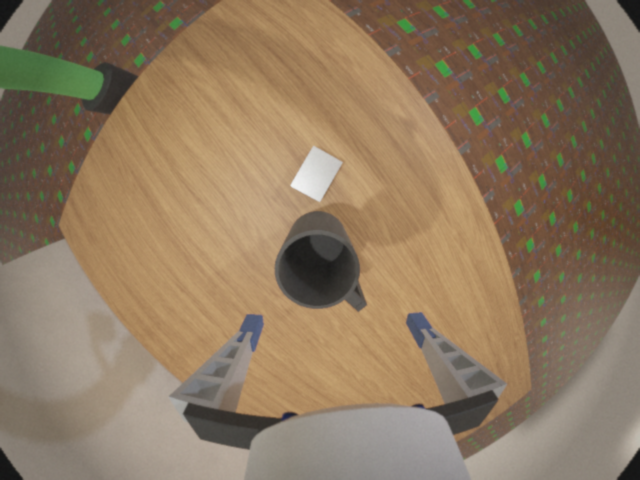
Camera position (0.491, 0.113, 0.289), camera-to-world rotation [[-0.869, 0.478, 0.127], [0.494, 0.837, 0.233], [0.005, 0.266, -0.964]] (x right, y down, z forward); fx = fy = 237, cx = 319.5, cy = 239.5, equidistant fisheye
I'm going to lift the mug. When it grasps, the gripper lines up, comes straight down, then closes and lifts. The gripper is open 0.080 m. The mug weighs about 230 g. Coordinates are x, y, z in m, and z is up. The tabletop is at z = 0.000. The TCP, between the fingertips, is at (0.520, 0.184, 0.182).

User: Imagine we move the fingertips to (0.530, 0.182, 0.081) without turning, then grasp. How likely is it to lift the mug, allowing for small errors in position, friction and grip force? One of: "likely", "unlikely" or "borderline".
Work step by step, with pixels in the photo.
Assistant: Open fingertips: (276, 262) and (360, 262)
Their height above the table: 0.081 m
Way in: clear.
The fingers overlap it by 0.024 m from their tips.
Width at the pads: 0.072 m
Once gripped, the pads press on it about 5° from head-on.
Weight: about 230 g
Center of mass: (321, 254), 0.007 m horizontally from the middle of where it's gripped
The pads can hold that.
Answer: likely

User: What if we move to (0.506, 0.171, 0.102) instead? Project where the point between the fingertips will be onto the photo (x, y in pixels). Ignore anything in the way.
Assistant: (336, 246)

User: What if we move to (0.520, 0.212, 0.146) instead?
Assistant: (351, 320)

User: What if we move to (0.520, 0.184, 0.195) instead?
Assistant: (338, 336)

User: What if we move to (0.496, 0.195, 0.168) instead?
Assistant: (377, 304)

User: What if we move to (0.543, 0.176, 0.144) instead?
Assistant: (297, 296)

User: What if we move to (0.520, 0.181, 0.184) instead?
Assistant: (334, 319)

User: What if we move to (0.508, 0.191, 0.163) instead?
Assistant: (356, 305)

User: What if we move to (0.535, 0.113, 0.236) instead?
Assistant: (177, 265)
